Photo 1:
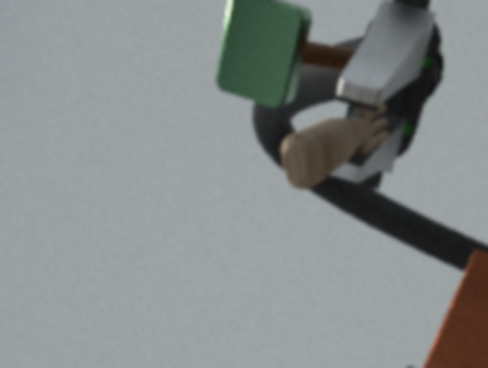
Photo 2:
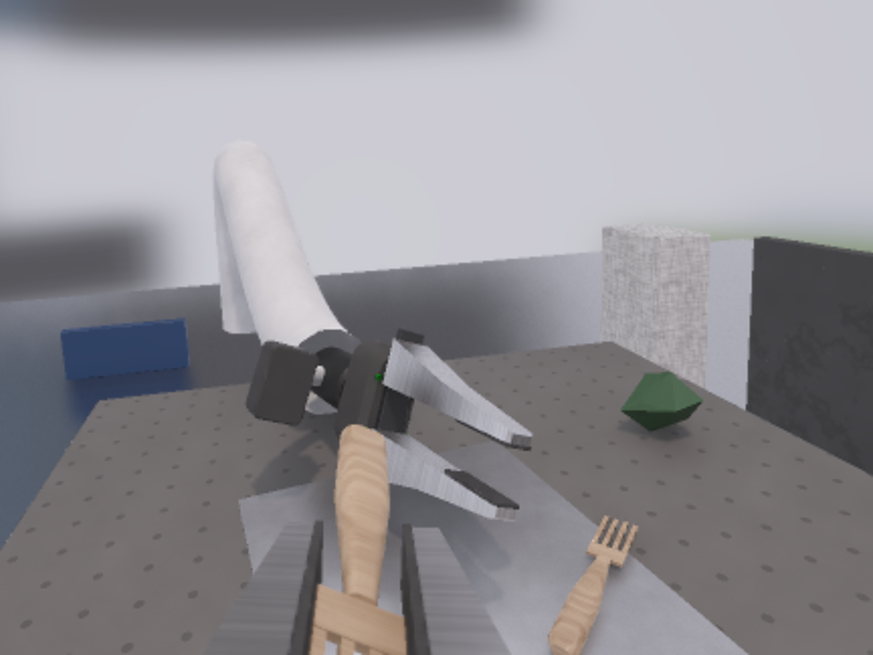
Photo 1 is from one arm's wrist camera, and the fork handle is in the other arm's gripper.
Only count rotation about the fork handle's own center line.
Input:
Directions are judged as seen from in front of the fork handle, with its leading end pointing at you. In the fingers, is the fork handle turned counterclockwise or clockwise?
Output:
counterclockwise

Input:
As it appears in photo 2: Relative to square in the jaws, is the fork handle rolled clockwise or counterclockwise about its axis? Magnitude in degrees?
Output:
clockwise, 21 degrees

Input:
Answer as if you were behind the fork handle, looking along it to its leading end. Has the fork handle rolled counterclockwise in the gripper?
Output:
no
